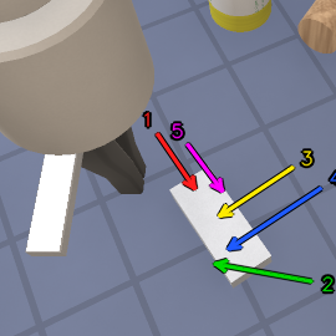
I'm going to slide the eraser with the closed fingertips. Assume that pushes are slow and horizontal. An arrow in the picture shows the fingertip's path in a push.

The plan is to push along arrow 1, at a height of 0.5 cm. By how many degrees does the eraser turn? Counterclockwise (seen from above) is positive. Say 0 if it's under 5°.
0
